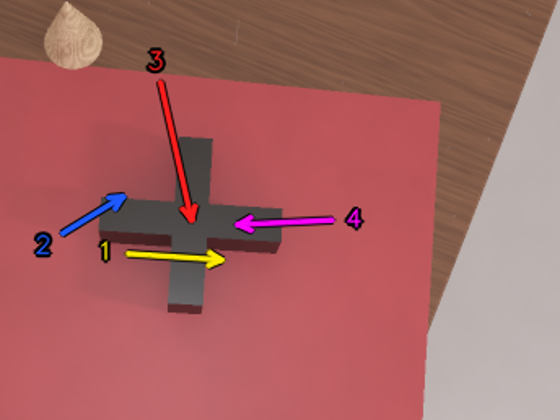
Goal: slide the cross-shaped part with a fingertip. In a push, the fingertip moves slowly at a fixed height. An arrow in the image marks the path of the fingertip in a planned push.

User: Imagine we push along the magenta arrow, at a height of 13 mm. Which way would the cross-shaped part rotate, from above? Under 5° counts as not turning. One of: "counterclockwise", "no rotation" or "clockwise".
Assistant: no rotation
